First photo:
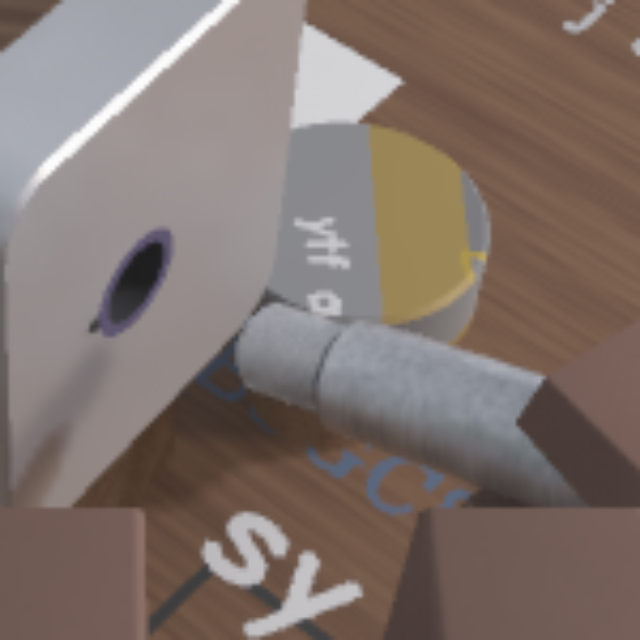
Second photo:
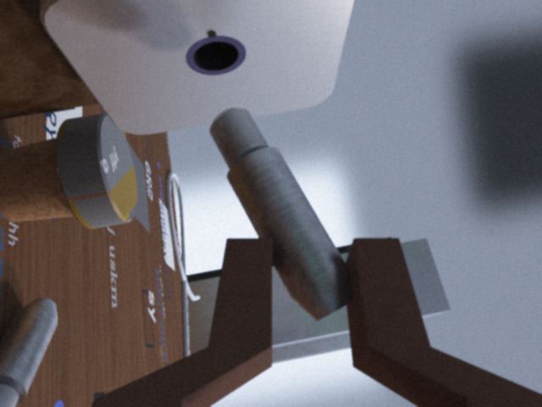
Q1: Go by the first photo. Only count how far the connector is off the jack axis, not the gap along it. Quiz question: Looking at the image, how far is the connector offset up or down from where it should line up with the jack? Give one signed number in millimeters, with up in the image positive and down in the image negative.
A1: +1 mm
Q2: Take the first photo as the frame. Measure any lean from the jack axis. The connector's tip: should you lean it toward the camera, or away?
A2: toward
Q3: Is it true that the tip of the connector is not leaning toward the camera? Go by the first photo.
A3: Yes
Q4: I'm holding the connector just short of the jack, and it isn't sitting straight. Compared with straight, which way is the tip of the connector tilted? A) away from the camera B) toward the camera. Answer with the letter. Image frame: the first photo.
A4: A
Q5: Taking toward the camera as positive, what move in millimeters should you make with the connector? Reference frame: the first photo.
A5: 1 mm
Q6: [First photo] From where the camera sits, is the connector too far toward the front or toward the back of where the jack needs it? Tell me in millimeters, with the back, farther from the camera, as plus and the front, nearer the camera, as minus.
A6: +1 mm
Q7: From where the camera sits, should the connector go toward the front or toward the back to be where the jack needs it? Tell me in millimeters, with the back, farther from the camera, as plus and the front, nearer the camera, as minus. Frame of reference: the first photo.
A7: -1 mm
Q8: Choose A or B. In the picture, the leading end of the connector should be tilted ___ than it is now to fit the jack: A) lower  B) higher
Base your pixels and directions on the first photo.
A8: B
